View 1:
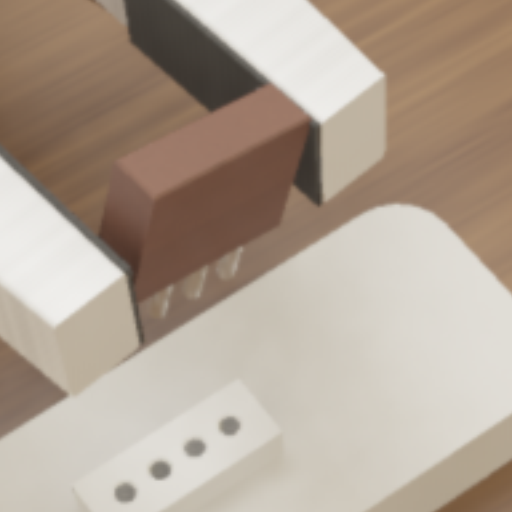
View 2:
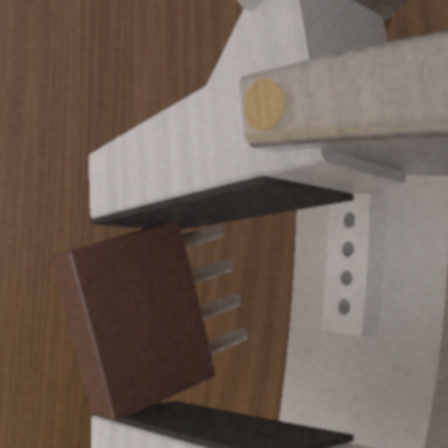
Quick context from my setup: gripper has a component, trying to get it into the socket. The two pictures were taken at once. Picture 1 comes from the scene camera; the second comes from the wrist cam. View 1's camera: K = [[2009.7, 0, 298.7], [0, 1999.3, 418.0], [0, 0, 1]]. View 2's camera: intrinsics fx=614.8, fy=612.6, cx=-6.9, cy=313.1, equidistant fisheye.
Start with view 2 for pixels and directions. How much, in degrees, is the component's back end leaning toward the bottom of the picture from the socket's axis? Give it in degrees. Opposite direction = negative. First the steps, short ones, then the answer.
Leading end at [232, 282]
20 mm back along its center line: [117, 324]
If it were straight, that would be at [115, 279]
The difference has a component of 45.8 px toward the bottom of the picture
At about 7.94 px/mm, that's 45.8 / 7.94 = 5.8 mm
Its back end leans asin(5.8 / 20) = 17° that way, so its leading end points toward the top of the picture
Answer: 17

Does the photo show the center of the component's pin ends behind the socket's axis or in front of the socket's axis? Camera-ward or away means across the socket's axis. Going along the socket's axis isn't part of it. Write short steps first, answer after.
View 2: leading end at [232, 282], socket at [346, 263]
View 1: leading end at [173, 301], socket at [177, 458]
Let g be the gap along the axis, d the offset away from view 2's camera, and s the offset downward in view 2
s ≈ 3.9 mm
In view 2 it looks 16.3 mm out along the axis: 0.59 g + 0.81 d - 0.02 s = 16.3
In view 1 it looks 16.8 mm out along the axis: 0.46 g - 0.79 d + 0.4 s = 16.8
Solving: g = 30.1 mm, d = -1.7 mm
Answer: in front

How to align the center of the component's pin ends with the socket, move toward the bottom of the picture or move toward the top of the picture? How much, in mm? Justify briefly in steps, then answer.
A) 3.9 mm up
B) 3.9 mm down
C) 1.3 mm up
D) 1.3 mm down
Leading end at [232, 282], socket at [346, 263]
Gap along the axis ≈ 30.1 mm
Pushed straight in, it lands at [352, 286]
Its miss has a component of 22.3 px toward the bottom of the picture
Scale that way ≈ 5.76 px/mm
Offset = 22.3 / 5.76 = 3.9 mm
Answer: A

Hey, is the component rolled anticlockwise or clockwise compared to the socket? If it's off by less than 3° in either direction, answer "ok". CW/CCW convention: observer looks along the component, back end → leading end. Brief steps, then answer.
Across its leading end, its midline runs from [217, 224] to [244, 339]
Matched to the socket, that would run from [222, 223] to [240, 338]
So it's rolled about 7° anticlockwise
Answer: anticlockwise
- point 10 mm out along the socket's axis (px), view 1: [170, 419]
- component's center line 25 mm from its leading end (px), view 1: [215, 140]
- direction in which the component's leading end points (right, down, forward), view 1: [-0.21, 0.60, 0.77]
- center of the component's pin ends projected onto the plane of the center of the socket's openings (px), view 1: [195, 430]

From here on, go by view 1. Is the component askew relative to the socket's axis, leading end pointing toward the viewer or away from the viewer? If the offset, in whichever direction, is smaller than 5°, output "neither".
toward

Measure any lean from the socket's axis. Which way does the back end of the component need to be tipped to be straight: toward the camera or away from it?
The back end needs to be tipped toward the camera.
